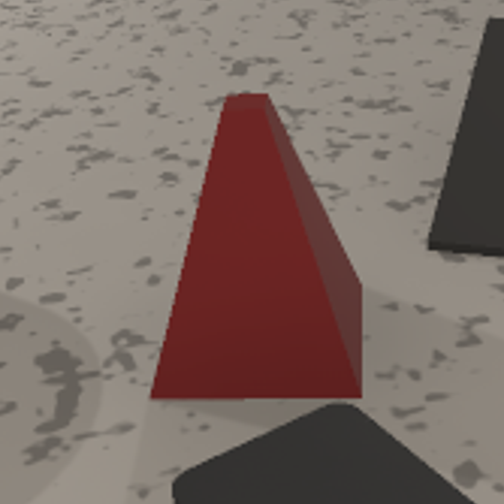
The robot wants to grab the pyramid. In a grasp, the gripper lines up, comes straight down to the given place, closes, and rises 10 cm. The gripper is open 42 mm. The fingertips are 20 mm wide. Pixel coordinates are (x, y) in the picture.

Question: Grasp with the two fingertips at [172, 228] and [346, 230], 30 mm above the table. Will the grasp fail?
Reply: No.
